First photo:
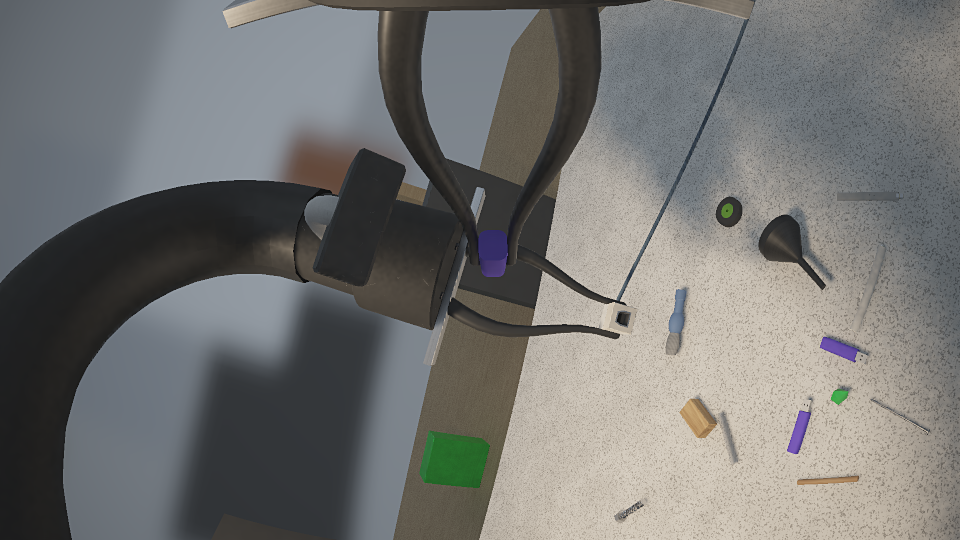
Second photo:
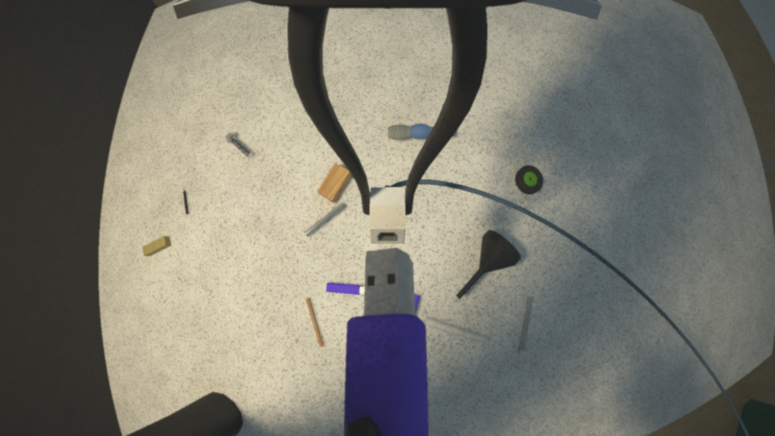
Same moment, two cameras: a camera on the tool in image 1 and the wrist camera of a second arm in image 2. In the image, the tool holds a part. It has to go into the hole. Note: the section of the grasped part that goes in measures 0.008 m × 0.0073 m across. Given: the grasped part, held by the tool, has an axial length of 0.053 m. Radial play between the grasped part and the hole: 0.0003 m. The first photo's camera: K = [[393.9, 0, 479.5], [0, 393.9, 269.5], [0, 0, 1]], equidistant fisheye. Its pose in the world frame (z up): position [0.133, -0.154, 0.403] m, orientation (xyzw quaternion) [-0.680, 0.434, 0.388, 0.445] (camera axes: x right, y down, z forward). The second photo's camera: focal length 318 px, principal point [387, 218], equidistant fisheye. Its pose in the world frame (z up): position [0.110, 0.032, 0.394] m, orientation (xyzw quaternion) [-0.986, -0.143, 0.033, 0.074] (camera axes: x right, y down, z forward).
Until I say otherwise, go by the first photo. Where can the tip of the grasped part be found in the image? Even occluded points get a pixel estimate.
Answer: [493, 268]
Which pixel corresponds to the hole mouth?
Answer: [623, 318]
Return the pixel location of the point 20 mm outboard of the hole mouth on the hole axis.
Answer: [633, 316]
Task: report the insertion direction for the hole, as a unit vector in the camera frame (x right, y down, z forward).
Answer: [0.03, 0.16, 0.99]
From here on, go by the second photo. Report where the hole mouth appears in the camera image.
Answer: [387, 236]
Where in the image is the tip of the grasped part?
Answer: [387, 256]
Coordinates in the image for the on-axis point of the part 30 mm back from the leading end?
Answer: [387, 428]
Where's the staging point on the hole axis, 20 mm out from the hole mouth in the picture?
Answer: [387, 274]
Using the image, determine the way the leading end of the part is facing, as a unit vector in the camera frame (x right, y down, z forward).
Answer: [0.00, -0.86, 0.51]
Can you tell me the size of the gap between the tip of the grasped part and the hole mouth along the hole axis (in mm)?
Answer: 50 mm
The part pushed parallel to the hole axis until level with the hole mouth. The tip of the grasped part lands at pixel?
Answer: [387, 88]
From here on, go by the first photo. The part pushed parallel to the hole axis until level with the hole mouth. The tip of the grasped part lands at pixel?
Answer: [493, 282]
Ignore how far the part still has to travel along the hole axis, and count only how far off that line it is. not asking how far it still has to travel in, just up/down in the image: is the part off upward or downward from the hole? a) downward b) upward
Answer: b
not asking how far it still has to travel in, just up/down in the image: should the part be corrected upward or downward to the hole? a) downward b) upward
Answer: a
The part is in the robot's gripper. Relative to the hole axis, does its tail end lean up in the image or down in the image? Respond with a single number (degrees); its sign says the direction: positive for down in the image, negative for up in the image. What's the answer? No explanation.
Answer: 0
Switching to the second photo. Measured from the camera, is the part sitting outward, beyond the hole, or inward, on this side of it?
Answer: Inward
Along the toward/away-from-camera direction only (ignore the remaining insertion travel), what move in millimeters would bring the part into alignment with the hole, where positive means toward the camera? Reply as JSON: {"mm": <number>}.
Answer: {"mm": -88}
